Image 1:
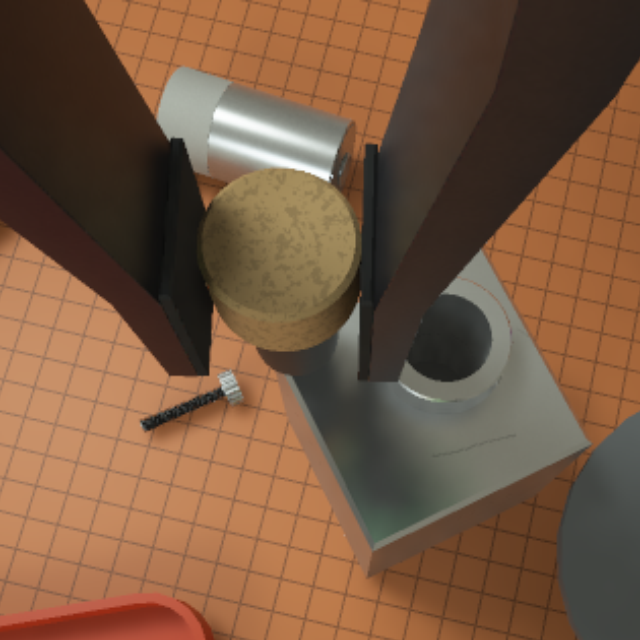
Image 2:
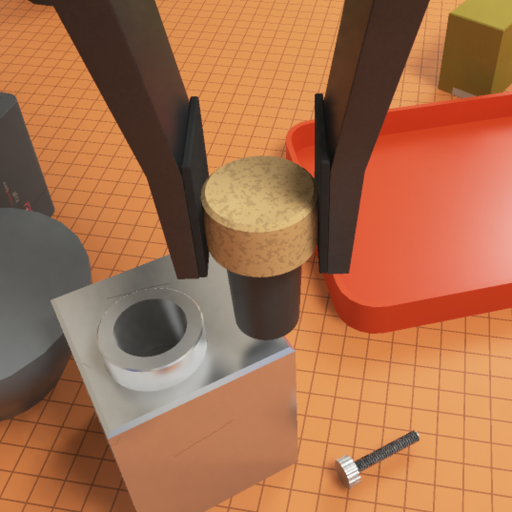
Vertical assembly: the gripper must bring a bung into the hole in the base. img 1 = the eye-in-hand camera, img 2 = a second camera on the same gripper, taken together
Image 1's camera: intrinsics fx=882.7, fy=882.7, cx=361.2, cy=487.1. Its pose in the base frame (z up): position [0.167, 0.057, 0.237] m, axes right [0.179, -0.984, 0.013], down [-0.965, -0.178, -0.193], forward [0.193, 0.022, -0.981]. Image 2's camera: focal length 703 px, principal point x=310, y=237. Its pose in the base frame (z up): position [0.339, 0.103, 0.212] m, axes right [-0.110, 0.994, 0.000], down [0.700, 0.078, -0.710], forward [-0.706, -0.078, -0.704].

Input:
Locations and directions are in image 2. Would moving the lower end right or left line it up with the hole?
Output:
Left
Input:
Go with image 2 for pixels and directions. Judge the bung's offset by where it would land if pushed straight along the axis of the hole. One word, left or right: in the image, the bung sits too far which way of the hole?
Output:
right
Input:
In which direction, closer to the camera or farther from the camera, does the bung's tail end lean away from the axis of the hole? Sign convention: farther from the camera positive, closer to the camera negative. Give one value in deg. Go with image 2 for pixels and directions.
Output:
+1
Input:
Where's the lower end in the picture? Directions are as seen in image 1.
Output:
x=296, y=335
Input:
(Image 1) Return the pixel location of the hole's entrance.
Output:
x=445, y=337
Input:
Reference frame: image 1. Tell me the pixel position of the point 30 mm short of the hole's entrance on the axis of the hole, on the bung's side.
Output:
x=465, y=272
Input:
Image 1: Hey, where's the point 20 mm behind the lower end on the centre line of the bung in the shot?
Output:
x=289, y=296
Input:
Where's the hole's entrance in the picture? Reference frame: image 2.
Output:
x=150, y=326
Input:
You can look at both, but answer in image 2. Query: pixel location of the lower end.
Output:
x=267, y=314
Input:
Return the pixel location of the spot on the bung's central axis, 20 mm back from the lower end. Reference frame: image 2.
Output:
x=263, y=259
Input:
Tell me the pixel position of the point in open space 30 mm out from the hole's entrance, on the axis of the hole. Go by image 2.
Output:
x=128, y=243
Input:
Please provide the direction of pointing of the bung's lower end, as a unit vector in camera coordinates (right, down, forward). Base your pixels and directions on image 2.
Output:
[0.00, 0.72, 0.69]
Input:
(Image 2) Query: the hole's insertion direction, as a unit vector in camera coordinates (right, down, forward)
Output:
[0.00, 0.71, 0.70]
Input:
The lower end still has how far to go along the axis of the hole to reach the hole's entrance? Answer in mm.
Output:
1.8 mm
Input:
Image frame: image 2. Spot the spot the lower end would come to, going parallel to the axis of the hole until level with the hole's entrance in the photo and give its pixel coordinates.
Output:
x=267, y=318
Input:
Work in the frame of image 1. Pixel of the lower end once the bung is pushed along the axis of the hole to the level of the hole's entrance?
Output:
x=296, y=339
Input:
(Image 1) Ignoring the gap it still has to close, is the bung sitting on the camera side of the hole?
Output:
Yes
